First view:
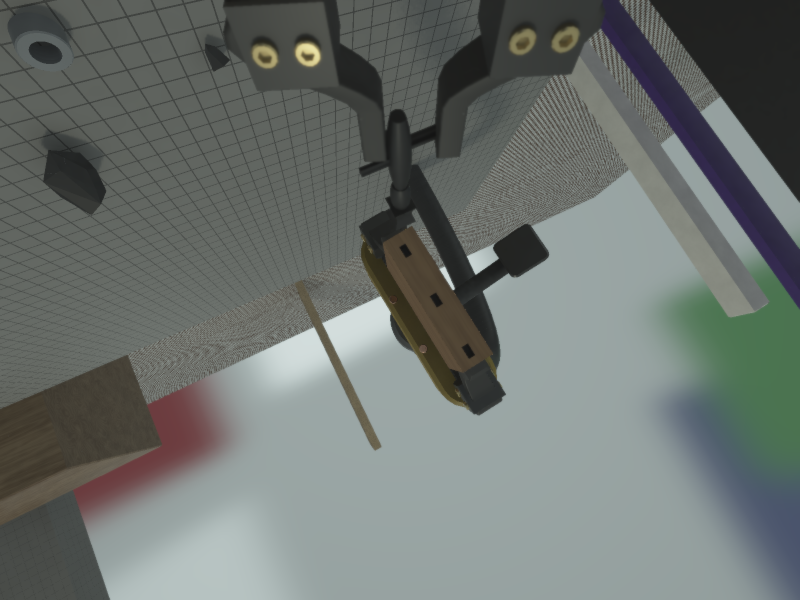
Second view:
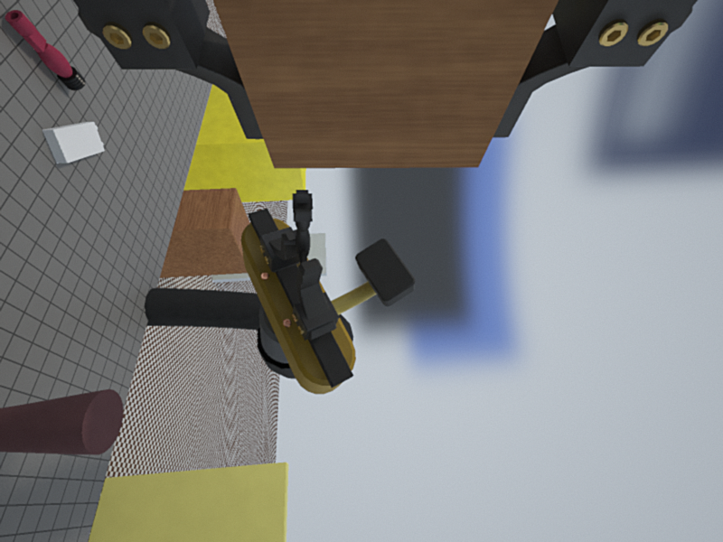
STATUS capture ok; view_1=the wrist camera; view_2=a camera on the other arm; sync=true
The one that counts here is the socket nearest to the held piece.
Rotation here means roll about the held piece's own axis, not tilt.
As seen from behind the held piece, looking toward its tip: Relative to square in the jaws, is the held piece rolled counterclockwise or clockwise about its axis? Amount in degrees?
Counterclockwise, 23°
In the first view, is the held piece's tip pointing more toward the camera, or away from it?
Away
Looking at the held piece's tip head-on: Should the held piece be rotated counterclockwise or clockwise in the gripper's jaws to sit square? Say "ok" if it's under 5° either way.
Counterclockwise
